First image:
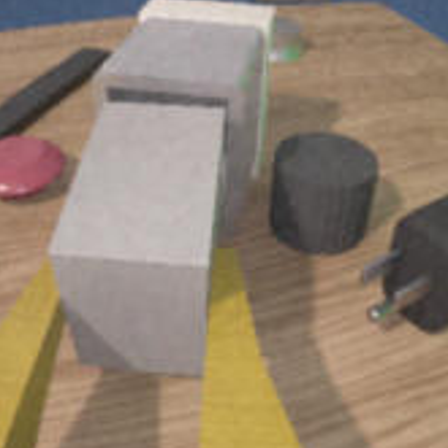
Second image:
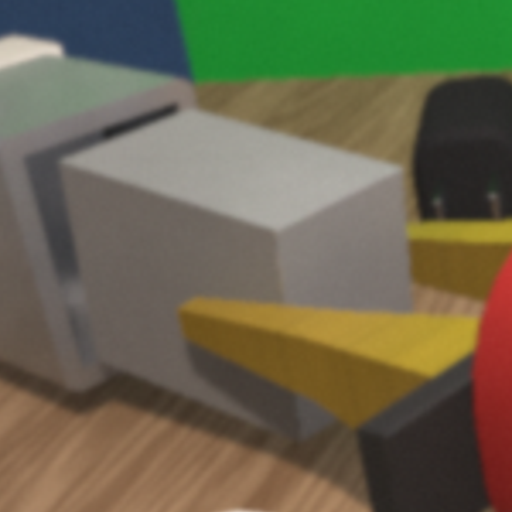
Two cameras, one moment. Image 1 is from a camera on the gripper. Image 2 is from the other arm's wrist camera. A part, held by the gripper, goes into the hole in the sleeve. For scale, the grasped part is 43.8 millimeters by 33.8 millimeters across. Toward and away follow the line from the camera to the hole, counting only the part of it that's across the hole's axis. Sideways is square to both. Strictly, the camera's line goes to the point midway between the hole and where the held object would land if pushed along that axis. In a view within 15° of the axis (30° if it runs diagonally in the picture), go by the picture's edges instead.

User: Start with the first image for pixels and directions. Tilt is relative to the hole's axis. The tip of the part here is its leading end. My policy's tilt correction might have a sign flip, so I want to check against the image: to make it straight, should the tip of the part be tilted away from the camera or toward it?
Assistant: The tip should be tilted away from the camera.
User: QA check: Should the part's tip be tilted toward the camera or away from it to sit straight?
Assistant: The tip should be tilted 4° away from the camera.
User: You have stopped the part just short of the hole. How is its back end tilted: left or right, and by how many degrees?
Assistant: Right, 8°
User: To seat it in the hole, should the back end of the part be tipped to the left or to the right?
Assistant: left
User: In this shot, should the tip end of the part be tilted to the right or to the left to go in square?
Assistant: It should be tilted to the right.
